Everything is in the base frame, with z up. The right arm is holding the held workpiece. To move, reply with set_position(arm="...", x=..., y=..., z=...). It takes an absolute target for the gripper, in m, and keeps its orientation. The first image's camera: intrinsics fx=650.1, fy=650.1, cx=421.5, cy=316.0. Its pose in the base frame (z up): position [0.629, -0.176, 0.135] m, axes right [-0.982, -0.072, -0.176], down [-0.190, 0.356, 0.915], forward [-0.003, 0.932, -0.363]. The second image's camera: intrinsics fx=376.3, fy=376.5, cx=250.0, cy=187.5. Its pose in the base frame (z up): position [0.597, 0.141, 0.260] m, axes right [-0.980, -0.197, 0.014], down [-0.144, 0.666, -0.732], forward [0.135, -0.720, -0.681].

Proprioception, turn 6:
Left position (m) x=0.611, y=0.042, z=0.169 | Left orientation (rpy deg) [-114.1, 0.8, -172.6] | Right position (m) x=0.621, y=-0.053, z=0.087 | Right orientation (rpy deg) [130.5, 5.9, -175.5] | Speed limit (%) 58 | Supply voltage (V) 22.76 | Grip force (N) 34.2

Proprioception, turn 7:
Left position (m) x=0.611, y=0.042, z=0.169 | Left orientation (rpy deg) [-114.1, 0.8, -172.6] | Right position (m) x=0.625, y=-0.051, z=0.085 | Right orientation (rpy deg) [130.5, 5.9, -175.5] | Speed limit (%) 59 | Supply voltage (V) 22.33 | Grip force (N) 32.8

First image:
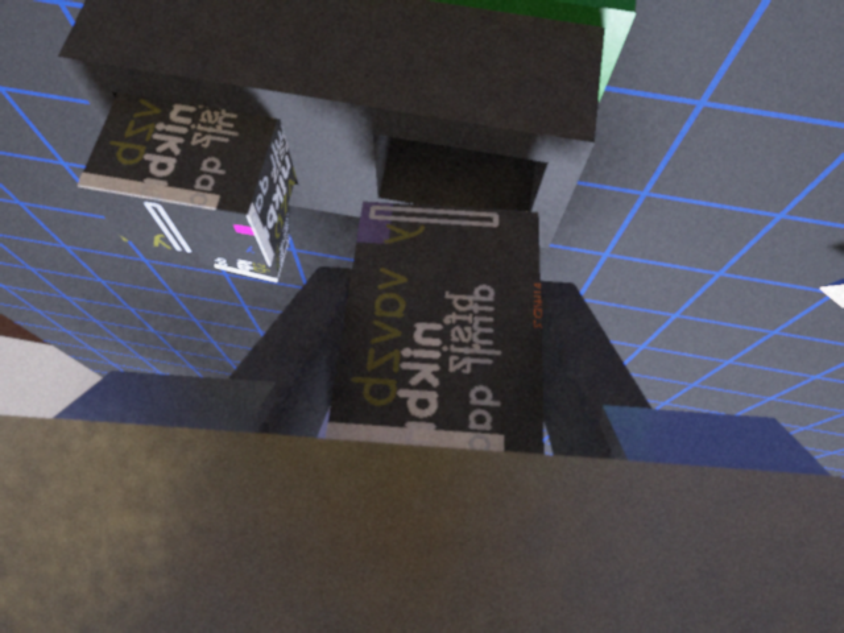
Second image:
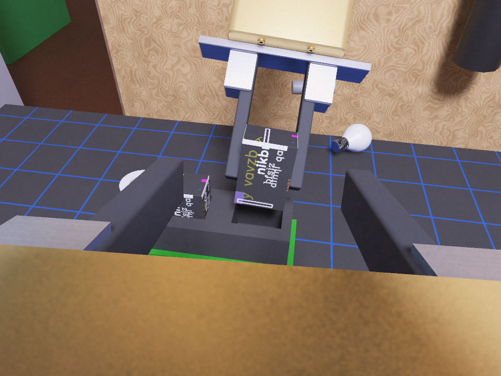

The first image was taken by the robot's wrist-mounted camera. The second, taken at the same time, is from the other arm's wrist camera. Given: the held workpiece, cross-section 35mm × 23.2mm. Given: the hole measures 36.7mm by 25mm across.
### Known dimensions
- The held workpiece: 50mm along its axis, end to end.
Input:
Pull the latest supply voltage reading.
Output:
22.33 V

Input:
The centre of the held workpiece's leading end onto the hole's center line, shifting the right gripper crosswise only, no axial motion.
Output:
set_position(arm="right", x=0.626, y=-0.050, z=0.085)
